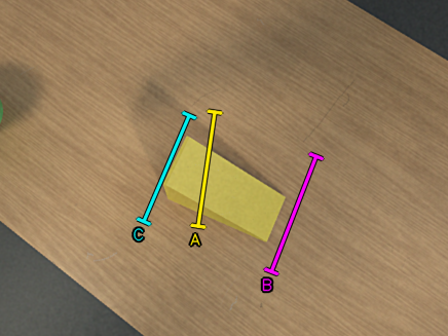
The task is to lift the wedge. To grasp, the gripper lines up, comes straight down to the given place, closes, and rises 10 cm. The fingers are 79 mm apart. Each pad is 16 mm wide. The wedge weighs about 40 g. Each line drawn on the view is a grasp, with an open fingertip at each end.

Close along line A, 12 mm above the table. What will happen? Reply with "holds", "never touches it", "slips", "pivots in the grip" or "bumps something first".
holds
